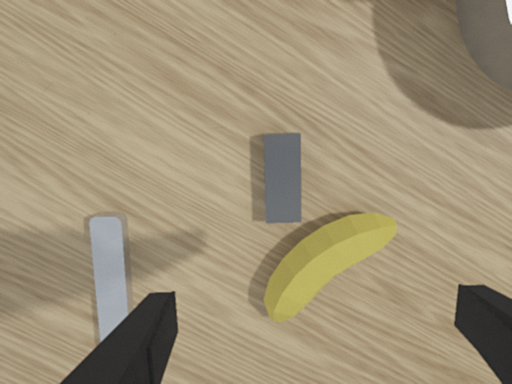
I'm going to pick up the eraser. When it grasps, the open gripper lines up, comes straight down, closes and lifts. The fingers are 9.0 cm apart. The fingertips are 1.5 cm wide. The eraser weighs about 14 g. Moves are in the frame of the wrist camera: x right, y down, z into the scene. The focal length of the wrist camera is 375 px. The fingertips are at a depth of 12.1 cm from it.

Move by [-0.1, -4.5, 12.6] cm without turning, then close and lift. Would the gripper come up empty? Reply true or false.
false
